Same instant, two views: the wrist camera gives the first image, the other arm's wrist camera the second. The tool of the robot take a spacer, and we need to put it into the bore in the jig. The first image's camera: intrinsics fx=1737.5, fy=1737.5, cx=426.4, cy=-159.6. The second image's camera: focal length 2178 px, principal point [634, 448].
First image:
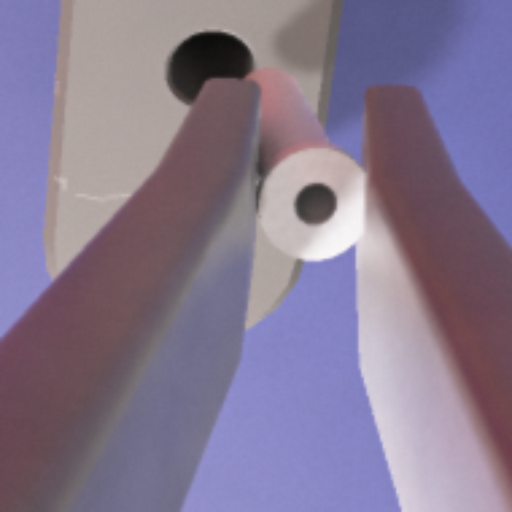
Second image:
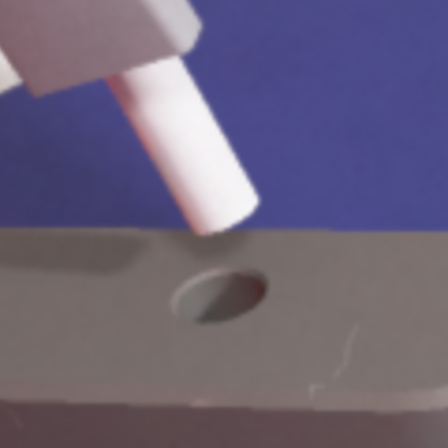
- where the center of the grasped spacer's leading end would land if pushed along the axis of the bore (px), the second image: [238, 262]
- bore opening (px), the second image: [219, 294]
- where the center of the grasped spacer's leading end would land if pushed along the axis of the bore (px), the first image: [266, 73]
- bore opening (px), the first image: [212, 70]
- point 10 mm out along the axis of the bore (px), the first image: [212, 124]
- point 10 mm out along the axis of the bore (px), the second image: [192, 201]

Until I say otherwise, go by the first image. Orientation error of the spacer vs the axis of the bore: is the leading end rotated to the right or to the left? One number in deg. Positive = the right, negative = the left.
-5.0
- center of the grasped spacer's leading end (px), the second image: [225, 214]

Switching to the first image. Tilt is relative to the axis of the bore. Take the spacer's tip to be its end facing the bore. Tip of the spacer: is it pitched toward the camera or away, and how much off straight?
Away, 16.2°

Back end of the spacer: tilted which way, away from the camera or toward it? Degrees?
Toward the camera, 16.2°
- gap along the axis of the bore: 5 mm
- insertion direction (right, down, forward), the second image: [0.12, 0.78, 0.62]
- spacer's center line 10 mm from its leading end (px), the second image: [171, 120]
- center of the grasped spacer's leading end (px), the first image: [268, 101]

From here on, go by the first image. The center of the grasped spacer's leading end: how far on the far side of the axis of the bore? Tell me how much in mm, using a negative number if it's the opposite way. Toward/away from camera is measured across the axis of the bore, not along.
+1
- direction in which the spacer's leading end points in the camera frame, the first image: [-0.20, -0.10, 0.97]

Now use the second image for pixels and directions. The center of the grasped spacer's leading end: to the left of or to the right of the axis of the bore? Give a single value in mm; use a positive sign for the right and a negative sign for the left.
+2

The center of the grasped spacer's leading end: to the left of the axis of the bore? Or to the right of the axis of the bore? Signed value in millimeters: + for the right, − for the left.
+2
